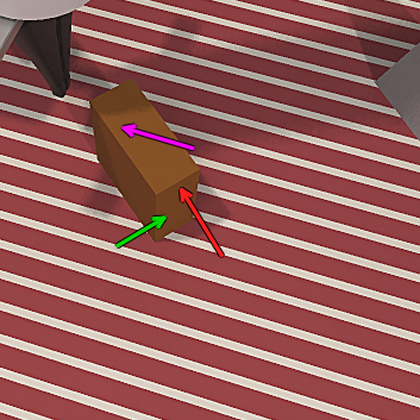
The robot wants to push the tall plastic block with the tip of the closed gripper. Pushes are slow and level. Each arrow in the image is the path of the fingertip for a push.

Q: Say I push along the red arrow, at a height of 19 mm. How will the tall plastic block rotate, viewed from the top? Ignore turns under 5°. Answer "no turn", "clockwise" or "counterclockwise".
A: counterclockwise
